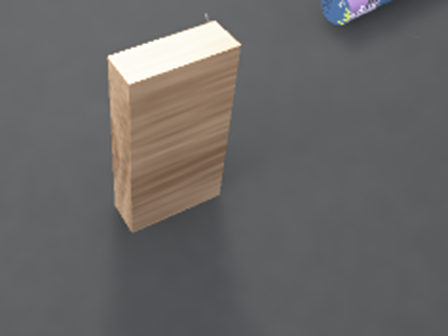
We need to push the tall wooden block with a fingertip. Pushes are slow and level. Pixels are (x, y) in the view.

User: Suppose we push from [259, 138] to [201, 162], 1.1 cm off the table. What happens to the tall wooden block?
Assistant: It slides along with almost no turn.
